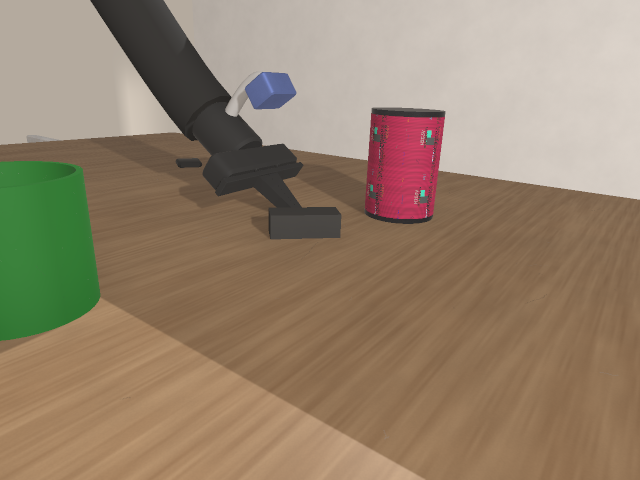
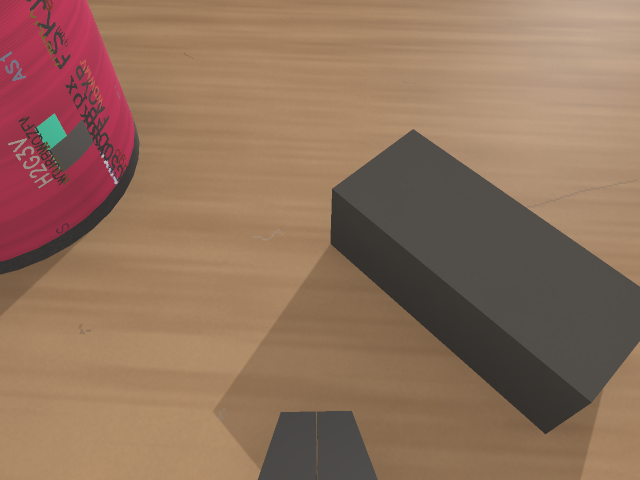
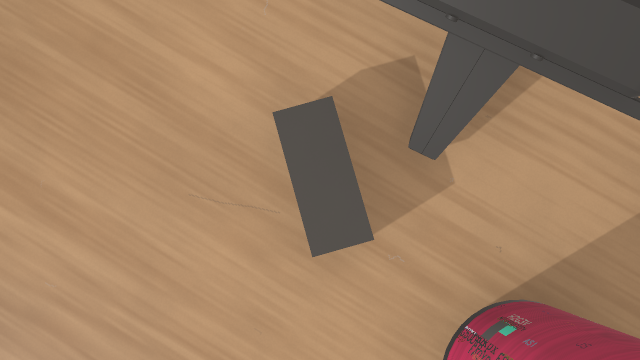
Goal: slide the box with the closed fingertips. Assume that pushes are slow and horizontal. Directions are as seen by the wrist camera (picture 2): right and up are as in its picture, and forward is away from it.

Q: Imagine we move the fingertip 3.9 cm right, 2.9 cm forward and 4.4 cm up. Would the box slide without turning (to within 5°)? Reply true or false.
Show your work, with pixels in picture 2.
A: The push goes from [316, 433] to [473, 215].
In picture 2, it goes mostly up.
The center of mass is at [474, 270]. Projected to the push's height, it's at [467, 283].
The push's line passes left of the center of mass.
Pushing up, left of the center of mass, turns it clockwise.
Answer: false
